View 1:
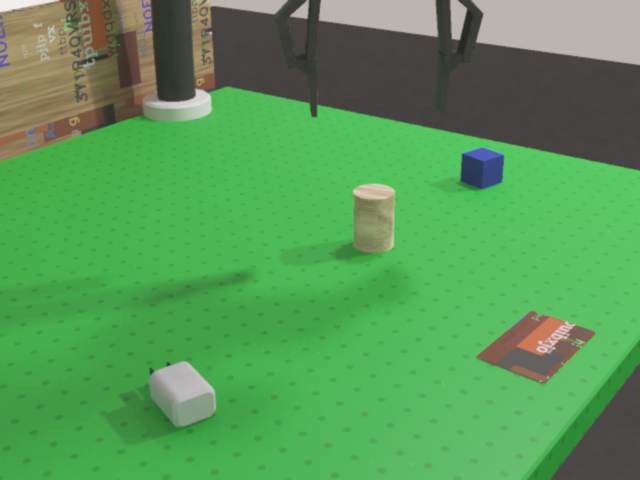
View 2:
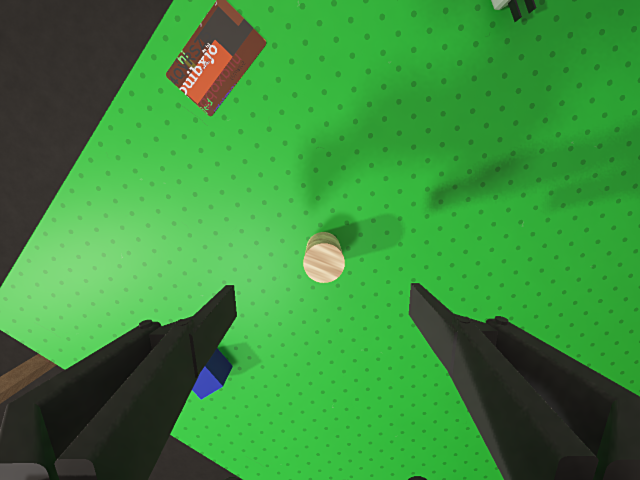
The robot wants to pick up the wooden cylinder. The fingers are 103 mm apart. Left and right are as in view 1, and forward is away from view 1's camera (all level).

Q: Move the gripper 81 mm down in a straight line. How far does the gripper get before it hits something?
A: All the way
